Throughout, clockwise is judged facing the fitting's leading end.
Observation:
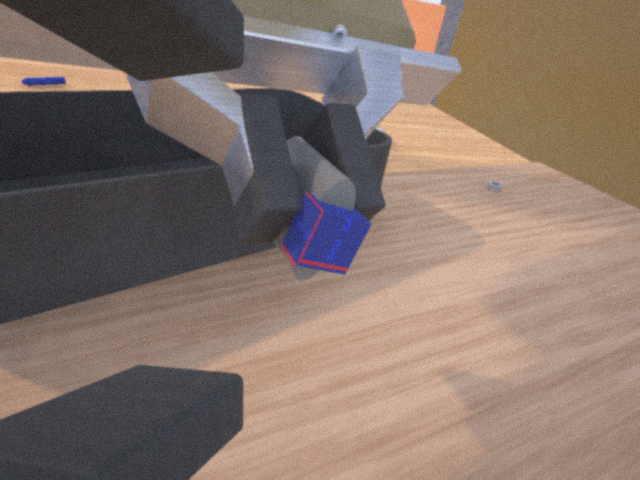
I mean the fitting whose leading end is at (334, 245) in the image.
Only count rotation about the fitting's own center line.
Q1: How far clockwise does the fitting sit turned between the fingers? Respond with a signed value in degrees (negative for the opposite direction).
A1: 15
